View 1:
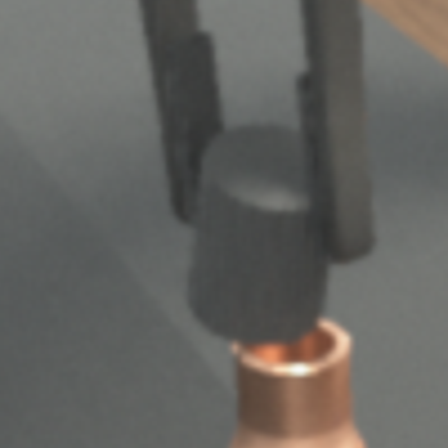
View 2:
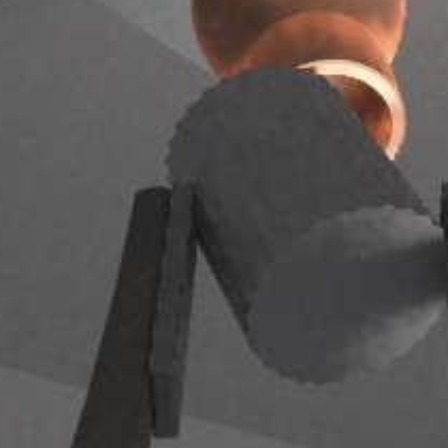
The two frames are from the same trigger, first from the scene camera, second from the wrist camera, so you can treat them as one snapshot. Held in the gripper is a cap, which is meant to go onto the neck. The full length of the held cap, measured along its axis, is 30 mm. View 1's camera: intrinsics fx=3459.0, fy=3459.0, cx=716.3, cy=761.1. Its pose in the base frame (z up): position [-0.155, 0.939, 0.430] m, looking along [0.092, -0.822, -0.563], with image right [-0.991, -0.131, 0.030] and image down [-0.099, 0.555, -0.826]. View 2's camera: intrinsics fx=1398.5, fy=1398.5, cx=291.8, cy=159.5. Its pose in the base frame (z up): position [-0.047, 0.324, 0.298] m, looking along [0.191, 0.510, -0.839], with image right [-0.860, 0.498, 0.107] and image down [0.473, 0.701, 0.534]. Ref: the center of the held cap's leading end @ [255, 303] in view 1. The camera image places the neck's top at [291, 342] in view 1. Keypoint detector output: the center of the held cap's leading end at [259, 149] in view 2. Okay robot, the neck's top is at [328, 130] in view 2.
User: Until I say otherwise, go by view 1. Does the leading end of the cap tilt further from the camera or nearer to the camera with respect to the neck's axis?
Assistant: Further
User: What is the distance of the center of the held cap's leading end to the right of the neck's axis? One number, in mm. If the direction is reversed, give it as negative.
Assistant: -6.0
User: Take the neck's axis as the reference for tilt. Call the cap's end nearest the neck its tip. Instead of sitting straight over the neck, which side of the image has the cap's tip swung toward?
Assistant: Left
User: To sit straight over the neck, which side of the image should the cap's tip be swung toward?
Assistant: Right
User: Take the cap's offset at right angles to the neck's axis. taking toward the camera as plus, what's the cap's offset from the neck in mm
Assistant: -6.8 mm
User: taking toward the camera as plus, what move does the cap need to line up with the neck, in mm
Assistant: +6.8 mm
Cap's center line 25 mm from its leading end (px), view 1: [270, 188]
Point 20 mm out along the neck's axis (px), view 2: [351, 221]
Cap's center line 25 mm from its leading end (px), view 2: [336, 272]
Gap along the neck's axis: 4.4 mm
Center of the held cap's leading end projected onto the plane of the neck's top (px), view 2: [256, 130]
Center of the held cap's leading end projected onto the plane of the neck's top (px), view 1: [256, 326]
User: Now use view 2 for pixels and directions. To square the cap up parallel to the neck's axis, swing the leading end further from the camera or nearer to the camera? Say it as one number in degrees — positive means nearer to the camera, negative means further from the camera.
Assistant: -5
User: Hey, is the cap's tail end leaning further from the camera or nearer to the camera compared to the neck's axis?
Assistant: Further
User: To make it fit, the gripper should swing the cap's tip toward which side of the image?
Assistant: Right
